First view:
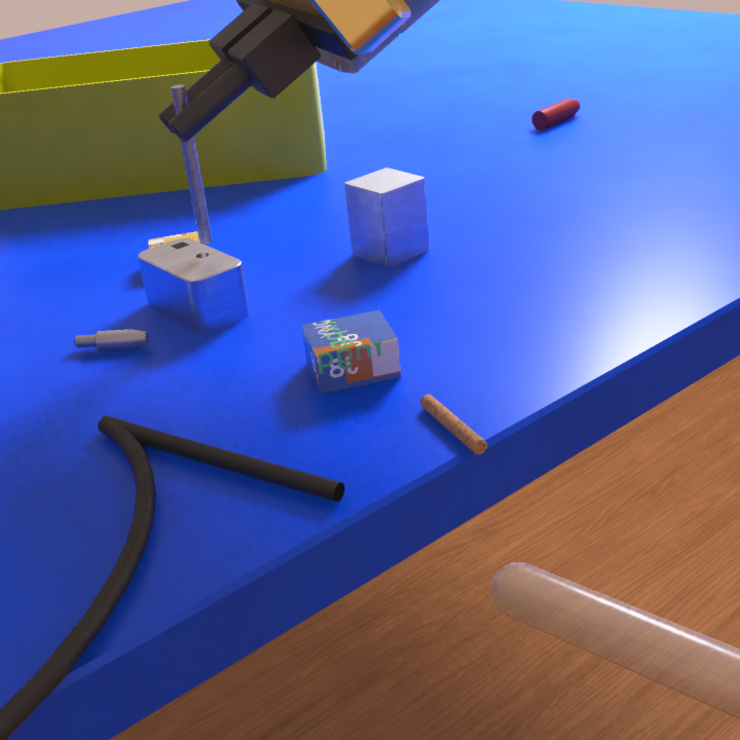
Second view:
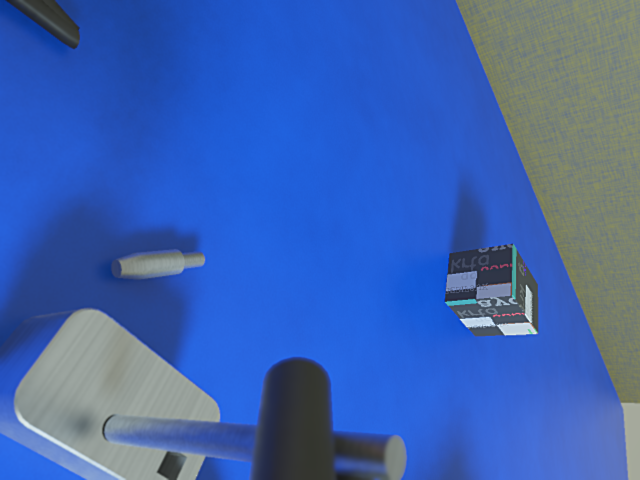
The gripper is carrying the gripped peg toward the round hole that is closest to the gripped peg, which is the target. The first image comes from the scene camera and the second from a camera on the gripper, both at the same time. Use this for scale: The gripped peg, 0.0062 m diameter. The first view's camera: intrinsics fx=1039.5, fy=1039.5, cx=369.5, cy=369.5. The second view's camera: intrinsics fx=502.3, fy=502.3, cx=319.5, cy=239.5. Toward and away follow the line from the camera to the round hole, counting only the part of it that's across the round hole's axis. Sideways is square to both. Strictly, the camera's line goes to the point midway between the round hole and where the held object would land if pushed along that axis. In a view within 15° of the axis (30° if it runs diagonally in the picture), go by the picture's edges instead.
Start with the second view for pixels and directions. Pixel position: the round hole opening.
(114, 427)
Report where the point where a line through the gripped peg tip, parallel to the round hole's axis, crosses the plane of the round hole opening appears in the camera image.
(100, 427)
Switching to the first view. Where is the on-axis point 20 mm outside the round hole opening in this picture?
(194, 215)
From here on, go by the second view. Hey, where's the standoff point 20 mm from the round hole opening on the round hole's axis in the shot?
(165, 433)
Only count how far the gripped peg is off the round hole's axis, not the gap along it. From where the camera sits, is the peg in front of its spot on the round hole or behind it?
in front
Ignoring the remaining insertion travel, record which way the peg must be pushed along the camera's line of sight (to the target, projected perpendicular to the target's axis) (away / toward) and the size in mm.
Away, 3.7 mm
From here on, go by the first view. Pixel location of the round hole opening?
(202, 255)
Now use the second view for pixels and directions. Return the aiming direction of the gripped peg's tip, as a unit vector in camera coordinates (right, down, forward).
[-0.80, 0.16, 0.58]
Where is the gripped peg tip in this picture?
(117, 428)
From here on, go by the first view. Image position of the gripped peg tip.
(206, 241)
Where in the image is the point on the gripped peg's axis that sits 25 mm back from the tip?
(196, 190)
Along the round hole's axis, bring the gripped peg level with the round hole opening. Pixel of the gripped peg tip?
(208, 256)
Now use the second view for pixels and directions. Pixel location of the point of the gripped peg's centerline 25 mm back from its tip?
(187, 436)
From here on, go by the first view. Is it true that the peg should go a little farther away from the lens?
Yes
